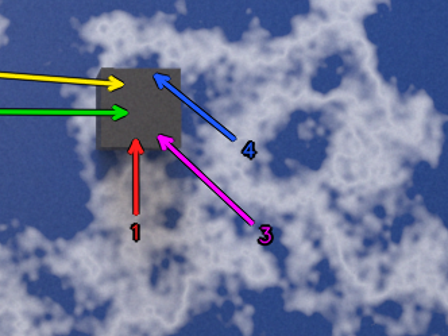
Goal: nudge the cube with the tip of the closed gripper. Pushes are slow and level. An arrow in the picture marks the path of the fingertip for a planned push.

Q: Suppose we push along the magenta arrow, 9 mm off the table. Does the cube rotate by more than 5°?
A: No
